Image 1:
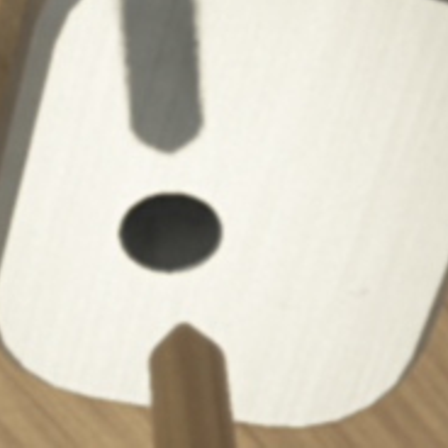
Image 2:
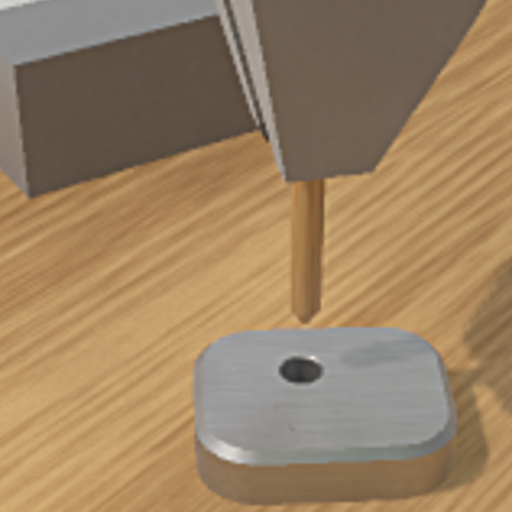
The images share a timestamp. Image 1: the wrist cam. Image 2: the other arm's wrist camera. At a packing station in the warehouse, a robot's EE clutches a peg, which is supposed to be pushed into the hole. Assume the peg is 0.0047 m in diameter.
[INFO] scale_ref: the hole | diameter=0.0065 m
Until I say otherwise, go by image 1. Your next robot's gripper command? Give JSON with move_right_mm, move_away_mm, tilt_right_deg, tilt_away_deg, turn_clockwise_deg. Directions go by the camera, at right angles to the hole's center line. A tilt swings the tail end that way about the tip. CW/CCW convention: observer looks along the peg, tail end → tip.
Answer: {"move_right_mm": -0.3, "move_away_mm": 0.3, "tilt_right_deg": 0, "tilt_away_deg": 0, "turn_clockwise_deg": 0}
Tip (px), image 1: (183, 329)
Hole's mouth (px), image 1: (170, 233)
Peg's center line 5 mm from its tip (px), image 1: (189, 390)
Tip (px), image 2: (304, 321)
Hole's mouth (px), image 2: (301, 369)
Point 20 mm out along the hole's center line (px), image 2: (303, 260)
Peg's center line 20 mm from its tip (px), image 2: (307, 206)
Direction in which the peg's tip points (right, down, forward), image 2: [-0.04, 0.78, 0.62]
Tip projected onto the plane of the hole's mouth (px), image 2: (303, 370)
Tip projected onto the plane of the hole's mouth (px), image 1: (174, 229)
